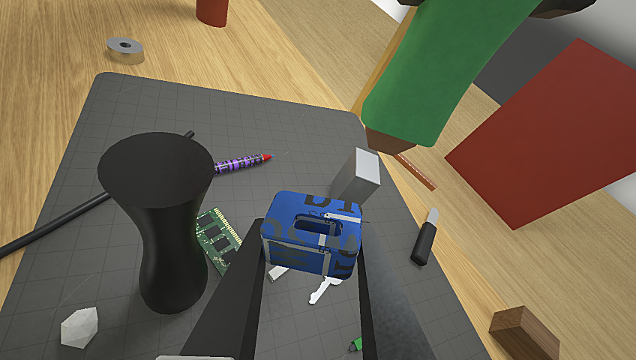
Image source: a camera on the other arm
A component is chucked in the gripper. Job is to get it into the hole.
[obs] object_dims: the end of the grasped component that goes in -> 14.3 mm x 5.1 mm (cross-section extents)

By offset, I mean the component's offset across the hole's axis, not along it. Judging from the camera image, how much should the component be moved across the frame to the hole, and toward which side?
14 mm toward the left
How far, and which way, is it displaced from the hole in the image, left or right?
14 mm right
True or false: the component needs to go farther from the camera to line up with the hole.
False
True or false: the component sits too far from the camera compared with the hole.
True
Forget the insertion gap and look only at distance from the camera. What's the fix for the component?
Move it toward the camera.
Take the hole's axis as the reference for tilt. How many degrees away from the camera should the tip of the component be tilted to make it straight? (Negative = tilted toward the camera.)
-8°
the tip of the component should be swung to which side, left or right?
right
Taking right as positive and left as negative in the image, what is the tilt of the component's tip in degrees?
-12°
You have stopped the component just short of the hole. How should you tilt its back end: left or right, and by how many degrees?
Left, 12°
